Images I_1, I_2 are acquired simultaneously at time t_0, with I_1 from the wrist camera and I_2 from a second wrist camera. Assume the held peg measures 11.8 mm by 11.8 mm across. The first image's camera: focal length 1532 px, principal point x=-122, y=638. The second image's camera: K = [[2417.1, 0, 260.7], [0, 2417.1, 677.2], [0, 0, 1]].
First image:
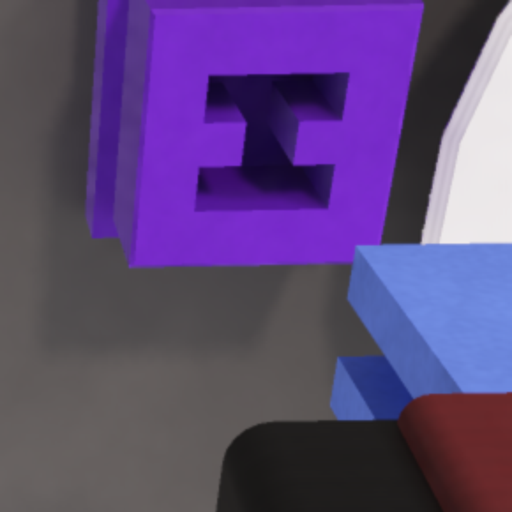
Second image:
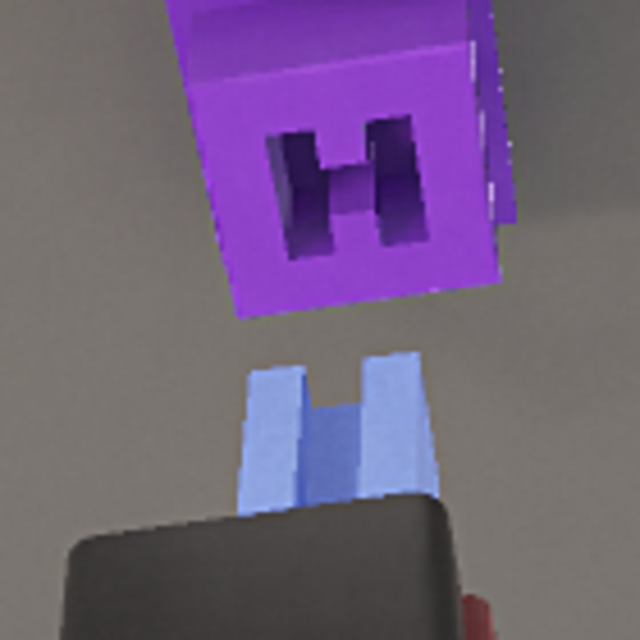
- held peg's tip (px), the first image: x=424, y=322
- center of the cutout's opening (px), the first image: x=269, y=143
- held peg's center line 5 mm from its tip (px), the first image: x=446, y=351
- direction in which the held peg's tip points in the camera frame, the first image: [0.00, -0.57, 0.82]
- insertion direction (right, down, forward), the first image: [0.00, -0.60, 0.80]
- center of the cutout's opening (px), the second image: x=348, y=189
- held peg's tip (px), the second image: x=346, y=423
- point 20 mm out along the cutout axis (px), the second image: x=350, y=325
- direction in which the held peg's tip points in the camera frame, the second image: [0.05, -0.68, 0.73]
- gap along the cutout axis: 37 mm
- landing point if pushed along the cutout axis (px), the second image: x=343, y=155
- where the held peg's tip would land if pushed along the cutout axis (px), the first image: x=306, y=144

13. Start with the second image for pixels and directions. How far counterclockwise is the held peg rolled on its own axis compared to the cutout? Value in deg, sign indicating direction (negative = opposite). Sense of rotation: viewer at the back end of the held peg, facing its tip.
0

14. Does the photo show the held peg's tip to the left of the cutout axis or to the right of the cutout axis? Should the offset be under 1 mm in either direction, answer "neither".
neither

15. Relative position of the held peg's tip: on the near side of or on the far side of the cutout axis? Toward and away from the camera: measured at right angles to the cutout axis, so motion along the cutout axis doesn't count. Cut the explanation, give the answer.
near side

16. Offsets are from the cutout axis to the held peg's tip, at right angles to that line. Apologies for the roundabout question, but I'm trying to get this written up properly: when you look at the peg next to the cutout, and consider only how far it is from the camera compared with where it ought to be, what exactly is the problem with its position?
It's too close to the camera

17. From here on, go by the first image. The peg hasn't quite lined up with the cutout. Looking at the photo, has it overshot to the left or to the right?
It has overshot to the right.
